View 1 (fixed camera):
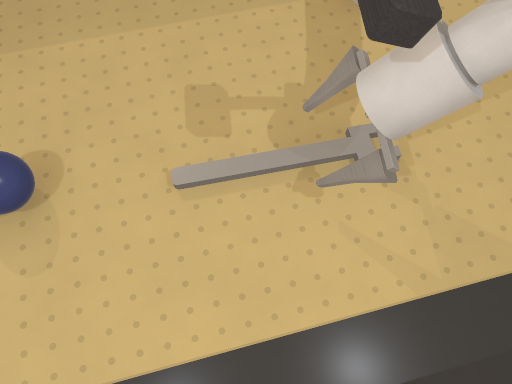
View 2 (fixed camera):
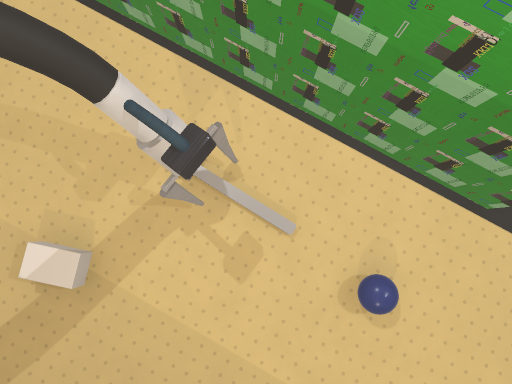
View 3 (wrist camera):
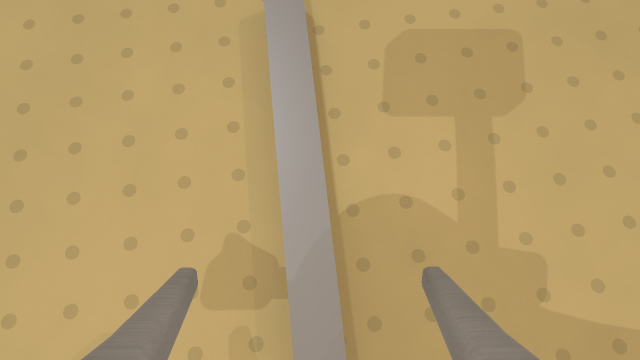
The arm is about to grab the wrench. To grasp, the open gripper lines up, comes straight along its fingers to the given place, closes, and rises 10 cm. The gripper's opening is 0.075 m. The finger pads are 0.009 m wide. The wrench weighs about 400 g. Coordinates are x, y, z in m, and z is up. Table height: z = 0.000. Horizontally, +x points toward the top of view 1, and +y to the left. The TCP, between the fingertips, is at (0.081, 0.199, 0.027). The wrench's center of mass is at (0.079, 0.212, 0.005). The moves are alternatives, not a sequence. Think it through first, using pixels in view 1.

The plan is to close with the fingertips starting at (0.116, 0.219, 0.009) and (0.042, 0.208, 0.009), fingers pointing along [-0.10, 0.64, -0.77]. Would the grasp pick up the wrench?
Open fingertips: (287, 123) and (301, 190)
Their height above the table: 0.009 m
Way in: clear.
The fingers overlap it by 0.007 m from their tips.
Width at the pads: 0.018 m
Once gripped, the pads press on it head-on.
Weight: about 400 g
Center of mass: (295, 157)
The pads can hold that.
Answer: Yes.

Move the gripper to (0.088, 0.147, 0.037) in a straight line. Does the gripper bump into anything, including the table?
Path of the gripper's tip: (311, 145) to (369, 132)
Height above the table: 0.027 m to 0.037 m
Nothing is in the way.
Answer: No
